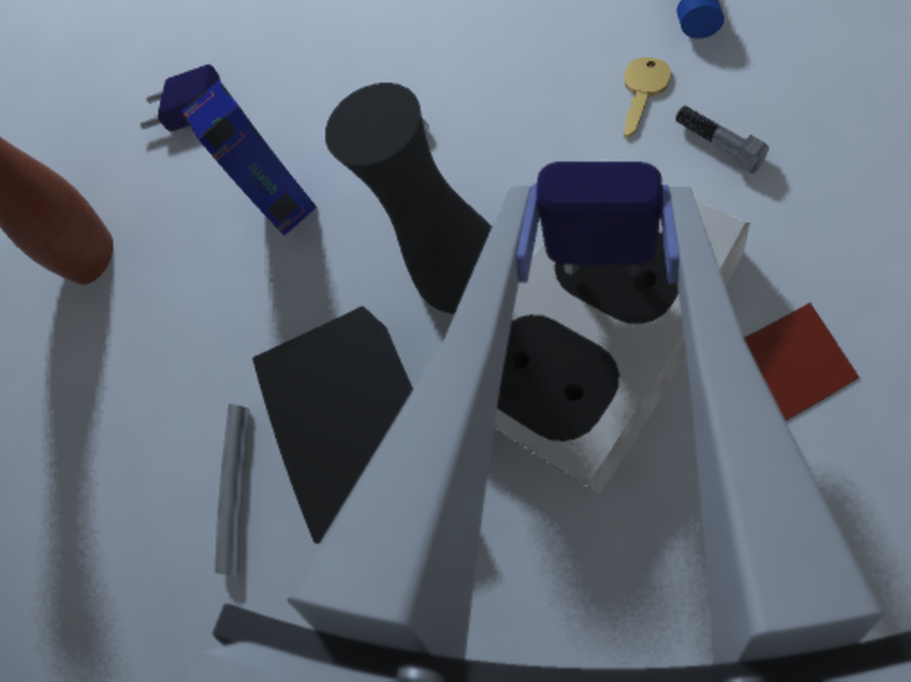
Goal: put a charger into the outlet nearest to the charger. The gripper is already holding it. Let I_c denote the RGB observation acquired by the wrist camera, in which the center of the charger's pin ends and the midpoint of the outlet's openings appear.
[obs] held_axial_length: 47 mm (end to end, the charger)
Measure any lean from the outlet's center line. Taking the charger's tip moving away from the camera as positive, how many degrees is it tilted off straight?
-2°
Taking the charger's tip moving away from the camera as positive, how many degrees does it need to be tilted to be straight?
2°
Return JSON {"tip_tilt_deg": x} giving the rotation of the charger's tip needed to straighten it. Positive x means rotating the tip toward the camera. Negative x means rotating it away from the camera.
{"tip_tilt_deg": -2}
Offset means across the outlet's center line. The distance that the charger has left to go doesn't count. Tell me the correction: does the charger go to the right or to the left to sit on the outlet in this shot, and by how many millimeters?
To the right, 6.1 millimeters
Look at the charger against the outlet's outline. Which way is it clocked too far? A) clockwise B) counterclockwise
B
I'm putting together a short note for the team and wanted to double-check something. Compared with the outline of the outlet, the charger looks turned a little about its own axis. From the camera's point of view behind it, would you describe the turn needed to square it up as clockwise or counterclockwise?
Clockwise
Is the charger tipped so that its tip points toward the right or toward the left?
Its tip points toward the left.
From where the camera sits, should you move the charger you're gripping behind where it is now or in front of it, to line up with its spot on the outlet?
Behind
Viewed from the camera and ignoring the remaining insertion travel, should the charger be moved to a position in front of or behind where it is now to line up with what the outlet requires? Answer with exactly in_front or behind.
behind
